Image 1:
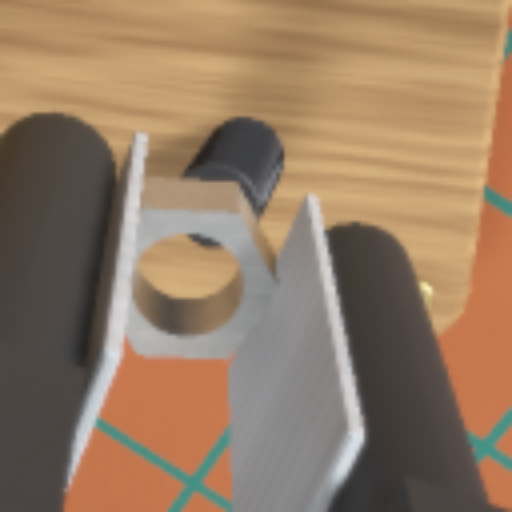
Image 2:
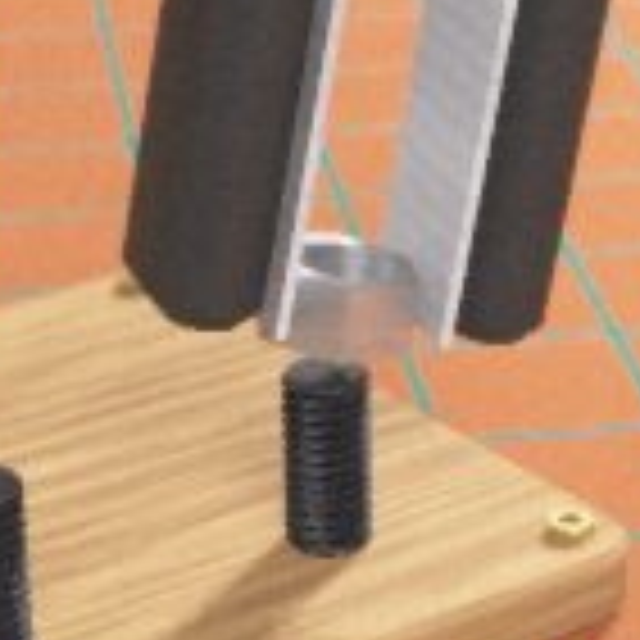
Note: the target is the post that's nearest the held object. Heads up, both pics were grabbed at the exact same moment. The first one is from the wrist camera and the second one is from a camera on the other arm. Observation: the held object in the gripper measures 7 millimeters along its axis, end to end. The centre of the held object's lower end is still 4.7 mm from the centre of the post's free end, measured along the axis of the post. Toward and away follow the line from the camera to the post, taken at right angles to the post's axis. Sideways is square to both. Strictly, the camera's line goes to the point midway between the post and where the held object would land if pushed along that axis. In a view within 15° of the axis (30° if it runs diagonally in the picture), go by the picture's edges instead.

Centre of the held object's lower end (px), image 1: (188, 250)
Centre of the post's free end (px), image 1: (215, 207)
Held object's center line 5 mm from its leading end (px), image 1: (187, 276)
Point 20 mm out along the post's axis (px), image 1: (166, 294)
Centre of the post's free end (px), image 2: (325, 372)
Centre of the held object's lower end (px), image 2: (328, 335)
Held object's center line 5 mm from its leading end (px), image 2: (338, 280)
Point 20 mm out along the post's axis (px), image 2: (321, 156)
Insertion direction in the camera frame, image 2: [0.00, 0.92, 0.40]
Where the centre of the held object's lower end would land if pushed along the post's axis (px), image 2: (329, 385)
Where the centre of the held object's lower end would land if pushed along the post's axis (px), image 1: (199, 231)
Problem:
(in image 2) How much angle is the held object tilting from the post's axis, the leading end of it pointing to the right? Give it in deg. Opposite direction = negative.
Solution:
-11
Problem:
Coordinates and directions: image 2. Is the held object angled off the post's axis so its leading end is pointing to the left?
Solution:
Yes
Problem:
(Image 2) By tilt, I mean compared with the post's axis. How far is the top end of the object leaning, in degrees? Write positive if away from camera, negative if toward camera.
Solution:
+4°
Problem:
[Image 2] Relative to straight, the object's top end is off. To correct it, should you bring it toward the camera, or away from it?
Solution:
toward
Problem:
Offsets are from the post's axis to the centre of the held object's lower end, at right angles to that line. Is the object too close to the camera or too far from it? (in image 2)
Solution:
Too close
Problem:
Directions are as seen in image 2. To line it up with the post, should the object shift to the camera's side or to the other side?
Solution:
the other side
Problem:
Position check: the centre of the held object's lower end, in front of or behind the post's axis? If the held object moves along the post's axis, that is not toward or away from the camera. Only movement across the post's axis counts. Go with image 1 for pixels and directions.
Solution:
Behind
